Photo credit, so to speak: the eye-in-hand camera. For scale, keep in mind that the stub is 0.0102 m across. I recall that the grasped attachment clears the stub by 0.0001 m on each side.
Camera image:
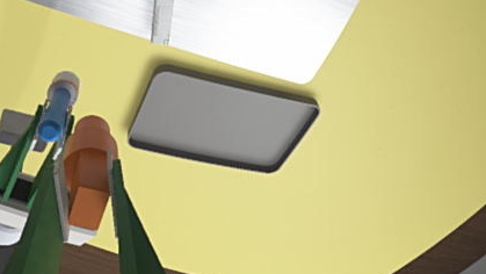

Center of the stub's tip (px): (49, 132)
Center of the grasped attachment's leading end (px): (92, 131)
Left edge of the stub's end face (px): (41, 131)
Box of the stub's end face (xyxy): [41, 126, 56, 139]
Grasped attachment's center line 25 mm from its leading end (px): (90, 159)
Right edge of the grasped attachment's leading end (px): (109, 134)
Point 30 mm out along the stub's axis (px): (39, 159)
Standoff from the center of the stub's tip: 2.9 mm
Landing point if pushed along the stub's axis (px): (92, 128)
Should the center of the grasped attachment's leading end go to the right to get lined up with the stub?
No
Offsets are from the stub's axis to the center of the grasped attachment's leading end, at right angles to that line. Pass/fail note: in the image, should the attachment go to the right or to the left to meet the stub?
To the left
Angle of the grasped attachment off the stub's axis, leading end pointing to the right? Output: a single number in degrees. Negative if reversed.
-1
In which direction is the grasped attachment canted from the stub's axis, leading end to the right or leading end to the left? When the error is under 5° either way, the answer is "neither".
neither
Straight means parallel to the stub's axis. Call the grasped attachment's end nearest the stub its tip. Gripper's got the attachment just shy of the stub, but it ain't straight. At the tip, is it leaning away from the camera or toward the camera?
Toward
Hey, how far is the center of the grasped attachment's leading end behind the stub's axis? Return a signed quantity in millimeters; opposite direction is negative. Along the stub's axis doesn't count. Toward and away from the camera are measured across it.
-5.7
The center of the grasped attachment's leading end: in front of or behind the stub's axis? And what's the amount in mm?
5.7 mm in front
